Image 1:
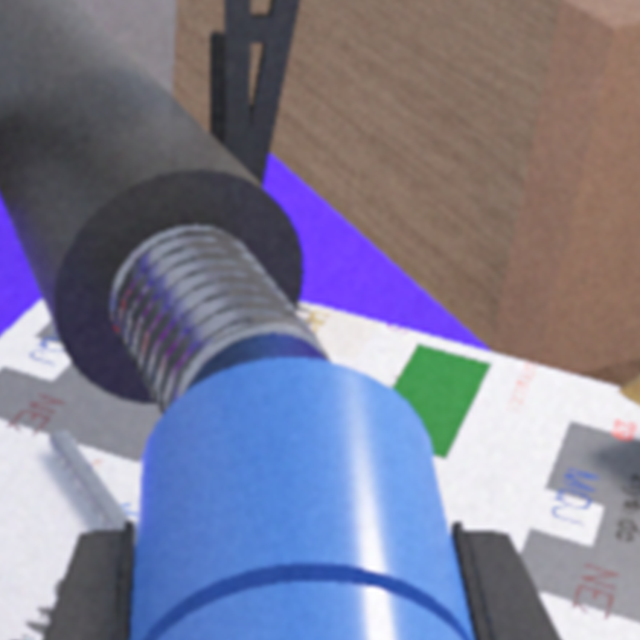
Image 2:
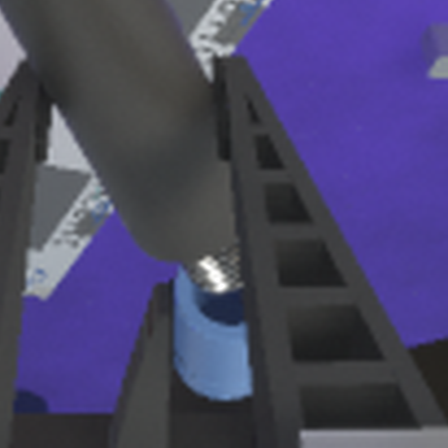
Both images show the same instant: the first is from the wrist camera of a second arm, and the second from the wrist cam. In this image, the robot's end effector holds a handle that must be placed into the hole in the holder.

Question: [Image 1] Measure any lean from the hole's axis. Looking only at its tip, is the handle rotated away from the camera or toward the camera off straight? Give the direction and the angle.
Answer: Toward the camera, 2°
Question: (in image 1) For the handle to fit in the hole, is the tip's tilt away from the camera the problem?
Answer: No
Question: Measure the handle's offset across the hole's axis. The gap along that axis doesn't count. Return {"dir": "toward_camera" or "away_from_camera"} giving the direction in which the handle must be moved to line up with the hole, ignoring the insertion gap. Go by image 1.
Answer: {"dir": "toward_camera"}
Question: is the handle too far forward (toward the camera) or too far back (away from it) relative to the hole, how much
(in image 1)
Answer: too far back, 0.8 mm
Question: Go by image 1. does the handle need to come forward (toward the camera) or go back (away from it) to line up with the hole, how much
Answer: forward, 0.8 mm
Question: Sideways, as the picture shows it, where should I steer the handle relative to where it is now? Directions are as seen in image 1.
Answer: Further right
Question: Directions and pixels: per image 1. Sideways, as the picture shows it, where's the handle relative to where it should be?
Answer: Too far left
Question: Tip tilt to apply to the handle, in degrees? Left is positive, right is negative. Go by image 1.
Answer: +18°
